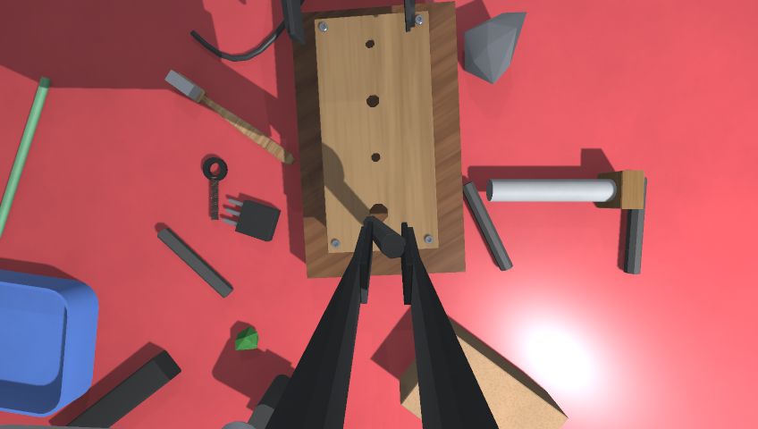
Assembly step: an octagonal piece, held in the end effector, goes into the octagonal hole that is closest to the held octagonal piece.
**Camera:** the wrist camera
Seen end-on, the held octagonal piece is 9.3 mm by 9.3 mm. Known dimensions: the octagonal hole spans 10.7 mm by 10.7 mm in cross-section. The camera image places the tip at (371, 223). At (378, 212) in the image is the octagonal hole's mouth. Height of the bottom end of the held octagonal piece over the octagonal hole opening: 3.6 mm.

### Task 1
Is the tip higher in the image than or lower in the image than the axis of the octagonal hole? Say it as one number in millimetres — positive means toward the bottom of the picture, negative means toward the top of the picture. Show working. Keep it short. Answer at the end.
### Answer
Tip at (371, 223), octagonal hole at (378, 212)
Gap along the axis ≈ 3.6 mm
Pushed straight in, it lands at (371, 223)
Its miss has a component of 10.5 px toward the bottom of the picture
Scale that way ≈ 1.65 px/mm
Offset = 10.5 / 1.65 = 6.4 mm
Answer: 6.4
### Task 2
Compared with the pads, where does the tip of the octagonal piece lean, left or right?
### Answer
left
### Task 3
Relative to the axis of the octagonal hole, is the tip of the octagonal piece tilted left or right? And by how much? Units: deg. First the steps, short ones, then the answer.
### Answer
Tip at (371, 223)
50 mm back along its center line: (384, 237)
If it were straight, that would be at (363, 232)
The difference has a component of 20.8 px right
At about 2.3 px/mm, that's 20.8 / 2.3 = 9.0 mm
Its tail end leans asin(9.0 / 50) = 10° that way, so its tip points left
Answer: 10 degrees left
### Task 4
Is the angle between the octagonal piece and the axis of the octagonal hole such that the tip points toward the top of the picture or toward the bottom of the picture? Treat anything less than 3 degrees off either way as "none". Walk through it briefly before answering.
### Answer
Tip at (371, 223)
50 mm back along its center line: (384, 237)
If it were straight, that would be at (363, 232)
The difference has a component of 4.8 px toward the bottom of the picture
At about 2.29 px/mm, that's 4.8 / 2.29 = 2.1 mm
Its tail end leans asin(2.1 / 50) = 2° that way, so its tip points toward the top of the picture
Answer: none
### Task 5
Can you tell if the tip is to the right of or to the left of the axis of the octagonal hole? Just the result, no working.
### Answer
left
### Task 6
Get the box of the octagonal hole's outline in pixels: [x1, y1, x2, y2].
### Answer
[369, 203, 387, 221]
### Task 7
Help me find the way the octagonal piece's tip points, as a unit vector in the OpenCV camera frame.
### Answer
[-0.14, -0.09, 0.99]
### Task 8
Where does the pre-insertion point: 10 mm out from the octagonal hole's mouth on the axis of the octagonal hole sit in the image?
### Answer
(377, 213)
